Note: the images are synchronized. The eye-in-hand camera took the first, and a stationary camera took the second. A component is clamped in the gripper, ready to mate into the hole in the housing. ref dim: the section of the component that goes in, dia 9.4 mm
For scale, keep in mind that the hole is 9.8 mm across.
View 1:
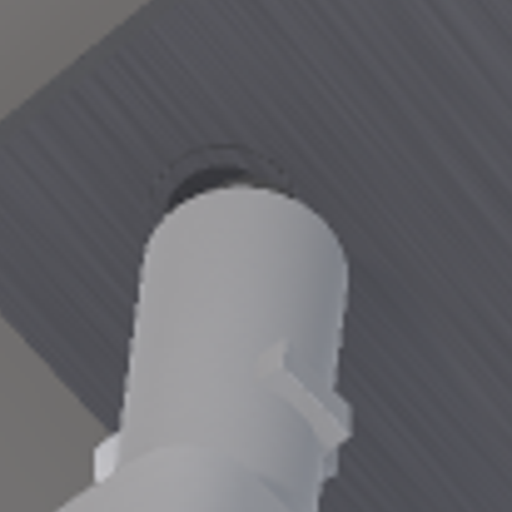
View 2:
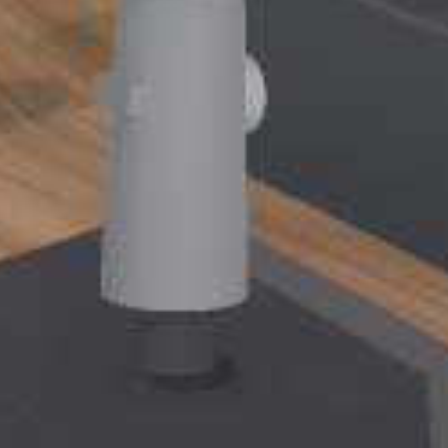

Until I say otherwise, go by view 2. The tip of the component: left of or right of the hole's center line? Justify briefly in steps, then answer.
Leading end at [172, 364], hole at [194, 371]
Gap along the axis ≈ 1.0 mm
Pushed straight in, it lands at [173, 372]
Its miss has a component of 21.6 px left
Scale that way ≈ 9.03 px/mm
Offset = 21.6 / 9.03 = 2.4 mm
So: Left
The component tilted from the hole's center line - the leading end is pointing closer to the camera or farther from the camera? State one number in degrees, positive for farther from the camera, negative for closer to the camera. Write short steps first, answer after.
If it were straight, the component would be seen about 64° from end-on
It's seen about 74° from end-on
Its back end leans 74 - 64 = 10° farther from the camera, so its leading end points closer to the camera
So: -10
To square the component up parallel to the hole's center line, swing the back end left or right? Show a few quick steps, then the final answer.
Leading end at [172, 364]
30 mm back along its center line: [179, 99]
If it were straight, that would be at [150, 114]
The difference has a component of 29.9 px right
At about 9.26 px/mm, that's 29.9 / 9.26 = 3.2 mm
Its back end leans asin(3.2 / 30) = 6° that way, so its leading end points left
So: Left
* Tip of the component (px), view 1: [252, 224]
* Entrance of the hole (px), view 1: [223, 222]
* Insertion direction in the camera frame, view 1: [-0.02, -0.32, 0.95]
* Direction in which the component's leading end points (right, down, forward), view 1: [0.06, -0.50, 0.87]
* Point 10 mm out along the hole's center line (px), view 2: [187, 290]
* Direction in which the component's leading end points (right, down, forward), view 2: [-0.04, 0.98, 0.19]
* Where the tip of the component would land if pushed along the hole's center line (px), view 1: [252, 220]
